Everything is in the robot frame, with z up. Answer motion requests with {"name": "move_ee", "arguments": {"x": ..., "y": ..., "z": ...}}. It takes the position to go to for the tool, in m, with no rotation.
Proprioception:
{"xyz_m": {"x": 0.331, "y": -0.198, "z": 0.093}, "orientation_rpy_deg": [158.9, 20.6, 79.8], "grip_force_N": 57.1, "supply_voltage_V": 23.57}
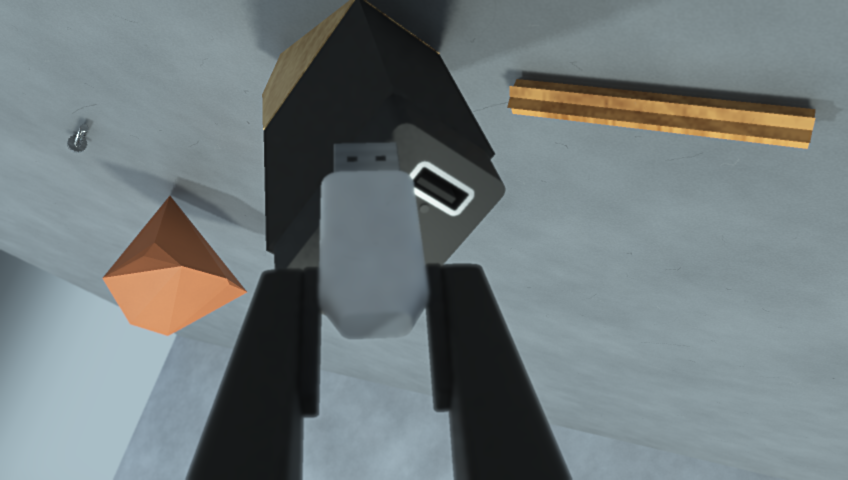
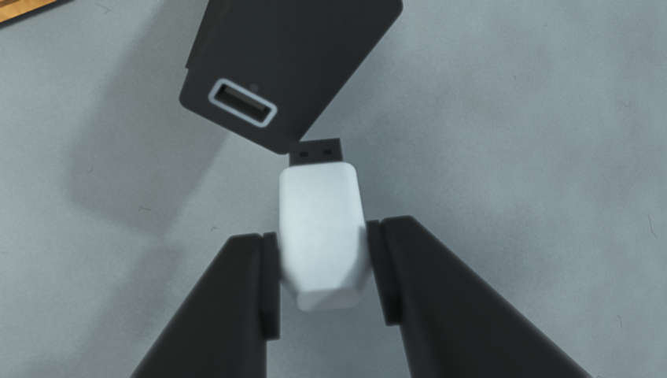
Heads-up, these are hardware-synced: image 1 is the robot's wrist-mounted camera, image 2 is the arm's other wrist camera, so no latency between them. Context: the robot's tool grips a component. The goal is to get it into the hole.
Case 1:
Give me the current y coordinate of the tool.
-0.198 m
